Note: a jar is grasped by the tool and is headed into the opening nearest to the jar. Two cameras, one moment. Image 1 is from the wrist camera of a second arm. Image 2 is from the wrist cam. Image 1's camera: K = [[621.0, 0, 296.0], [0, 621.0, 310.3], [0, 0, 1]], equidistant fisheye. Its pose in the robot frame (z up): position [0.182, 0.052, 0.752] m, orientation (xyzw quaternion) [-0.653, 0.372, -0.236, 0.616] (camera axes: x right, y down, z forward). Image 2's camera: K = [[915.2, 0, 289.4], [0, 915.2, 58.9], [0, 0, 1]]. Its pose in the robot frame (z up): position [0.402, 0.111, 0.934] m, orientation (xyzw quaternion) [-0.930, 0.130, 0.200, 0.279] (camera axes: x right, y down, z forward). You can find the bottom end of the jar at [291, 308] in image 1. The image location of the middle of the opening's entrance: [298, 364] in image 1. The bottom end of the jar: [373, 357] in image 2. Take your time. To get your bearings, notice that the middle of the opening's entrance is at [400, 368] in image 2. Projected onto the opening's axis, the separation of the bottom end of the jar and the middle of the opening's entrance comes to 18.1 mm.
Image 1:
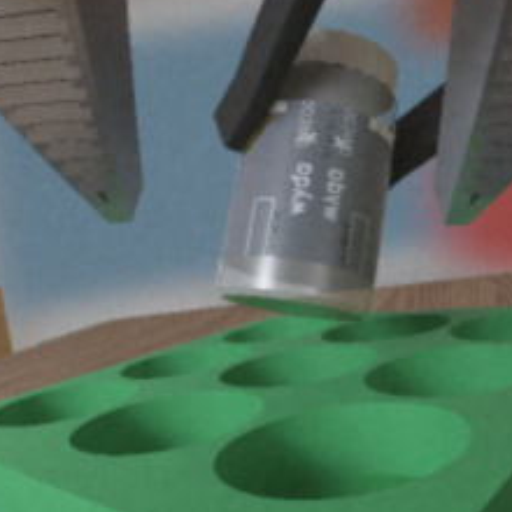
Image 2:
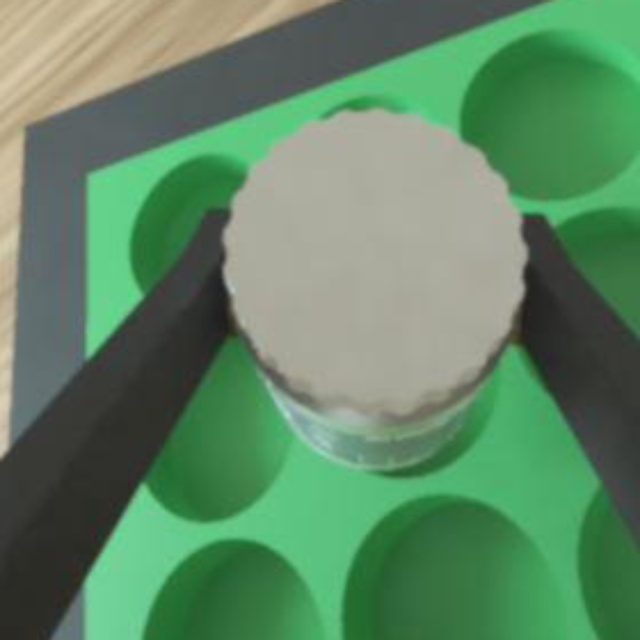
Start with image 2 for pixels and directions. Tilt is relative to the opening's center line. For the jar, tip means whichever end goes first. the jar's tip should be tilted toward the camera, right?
yes
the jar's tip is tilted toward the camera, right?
no
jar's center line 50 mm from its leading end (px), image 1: [315, 157]
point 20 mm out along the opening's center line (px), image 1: [288, 302]
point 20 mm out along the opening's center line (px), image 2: [370, 350]
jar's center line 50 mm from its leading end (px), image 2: [373, 303]
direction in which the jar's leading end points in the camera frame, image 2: [0.08, 0.49, 0.87]
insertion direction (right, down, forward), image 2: [0.45, 0.47, 0.76]
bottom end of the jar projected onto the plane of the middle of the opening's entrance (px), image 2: [400, 373]
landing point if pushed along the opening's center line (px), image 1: [300, 364]
